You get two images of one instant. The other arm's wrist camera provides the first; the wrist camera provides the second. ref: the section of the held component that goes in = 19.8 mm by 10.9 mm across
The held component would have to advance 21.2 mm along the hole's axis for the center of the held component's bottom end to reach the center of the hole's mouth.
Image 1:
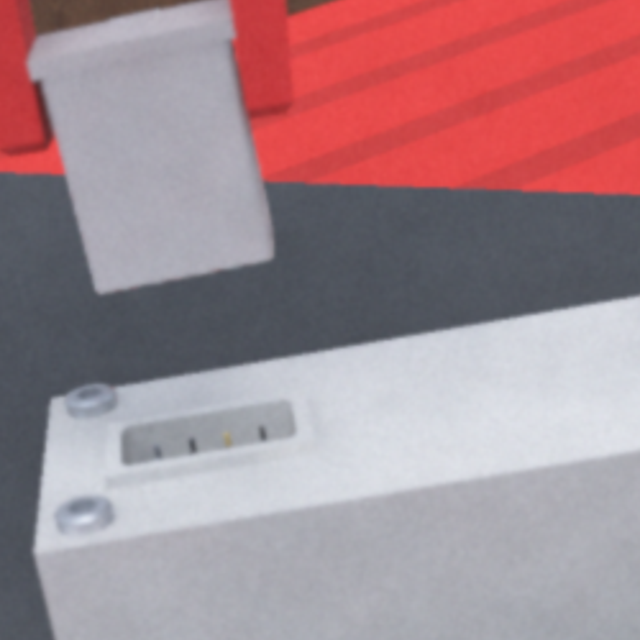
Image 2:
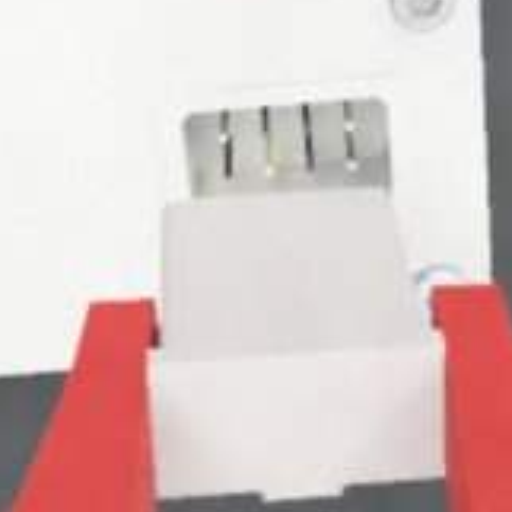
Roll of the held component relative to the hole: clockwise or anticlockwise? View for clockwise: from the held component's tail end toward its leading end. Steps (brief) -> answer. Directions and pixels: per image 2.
Across its leading end, its midline runs from (164, 255) to (390, 240)
Matched to the hole, that would run from (165, 260) to (390, 235)
So it's rolled about 3° clockwise
So: Clockwise

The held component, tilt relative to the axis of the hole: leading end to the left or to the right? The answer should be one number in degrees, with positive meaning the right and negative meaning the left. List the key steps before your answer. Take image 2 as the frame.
Leading end at (278, 248)
20 mm back along its center line: (293, 376)
If it were straight, that would be at (282, 378)
The difference has a component of 11.0 px to the right
At about 13.15 px/mm, that's 11.0 / 13.15 = 0.8 mm
Its tail end leans asin(0.8 / 20) = 2° that way, so its leading end points to the left
So: -2

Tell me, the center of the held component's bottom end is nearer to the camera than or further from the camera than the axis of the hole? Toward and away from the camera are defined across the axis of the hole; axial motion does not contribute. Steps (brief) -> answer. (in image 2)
Image 2: leading end at (278, 248), hole at (288, 157)
Image 1: leading end at (186, 262), hole at (207, 431)
Let g be the gap along the axis, d the offset away from image 2's camera, and s the offset to the right in image 2
s ≈ -1.4 mm
In image 2 it looks 7.8 mm out along the axis: 0.44 g + 0.9 d + 0.01 s = 7.8
In image 1 it looks 18.8 mm out along the axis: 0.92 g + 0.39 d + 0.03 s = 18.8
Solving: g = 21.2 mm, d = -1.7 mm
So: Nearer

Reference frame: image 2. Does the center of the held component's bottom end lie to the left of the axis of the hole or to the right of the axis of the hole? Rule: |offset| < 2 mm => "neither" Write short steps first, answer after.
Leading end at (278, 248), hole at (288, 157)
Gap along the axis ≈ 21.2 mm
Pushed straight in, it lands at (274, 142)
Its miss has a component of 13.6 px to the left
Scale that way ≈ 10.04 px/mm
Offset = 13.6 / 10.04 = 1.4 mm
So: neither

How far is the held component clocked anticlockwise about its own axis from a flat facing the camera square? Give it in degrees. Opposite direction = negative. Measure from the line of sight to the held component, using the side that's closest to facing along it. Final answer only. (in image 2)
-4

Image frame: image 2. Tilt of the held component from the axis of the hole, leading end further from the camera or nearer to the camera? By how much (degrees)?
0 degrees
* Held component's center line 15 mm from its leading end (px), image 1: (155, 130)
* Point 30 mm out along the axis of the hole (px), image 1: (159, 182)
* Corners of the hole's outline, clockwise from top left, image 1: (121, 427), (290, 398), (298, 436), (120, 467)
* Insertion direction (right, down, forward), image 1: [0.16, 0.87, 0.47]
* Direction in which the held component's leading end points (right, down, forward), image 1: [0.20, 0.86, 0.47]
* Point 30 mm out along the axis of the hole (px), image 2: (297, 318)
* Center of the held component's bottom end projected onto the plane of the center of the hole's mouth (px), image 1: (218, 436)
